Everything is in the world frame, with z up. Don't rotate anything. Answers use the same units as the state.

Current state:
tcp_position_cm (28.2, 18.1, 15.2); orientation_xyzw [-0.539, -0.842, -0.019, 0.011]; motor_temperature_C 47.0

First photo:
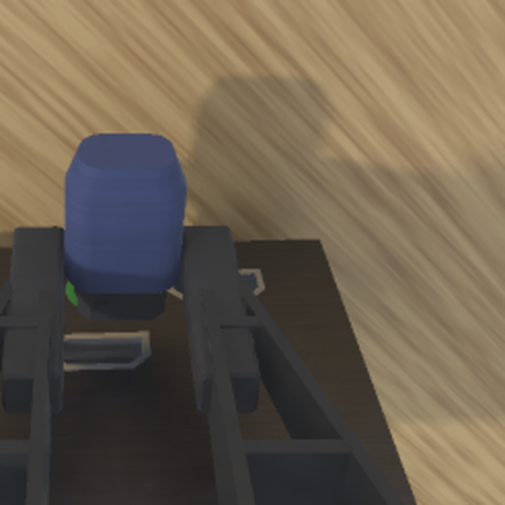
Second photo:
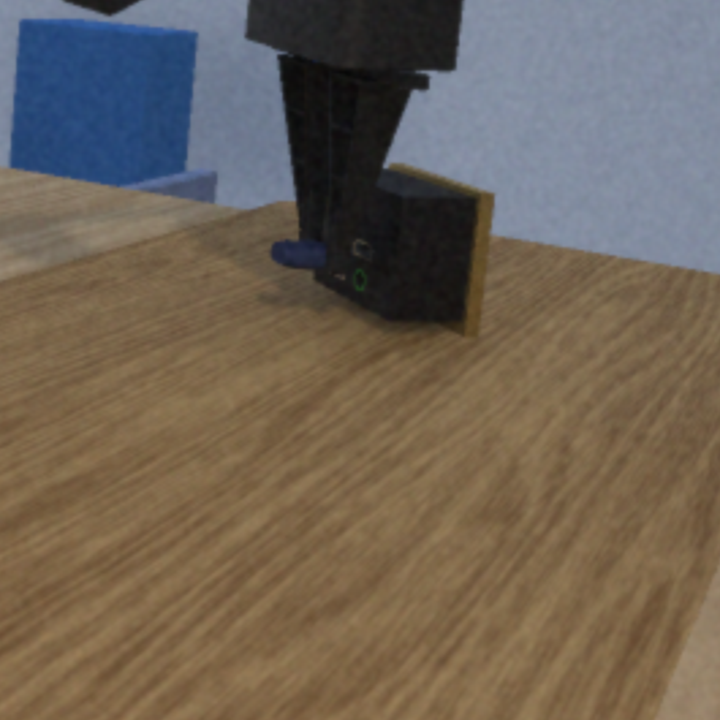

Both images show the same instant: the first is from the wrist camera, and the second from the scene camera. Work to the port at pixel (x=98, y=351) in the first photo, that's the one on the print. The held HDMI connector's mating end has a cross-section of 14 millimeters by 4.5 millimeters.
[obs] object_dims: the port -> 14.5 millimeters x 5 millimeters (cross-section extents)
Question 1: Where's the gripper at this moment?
(28.2, 18.1, 15.2)

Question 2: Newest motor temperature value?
47.0 C
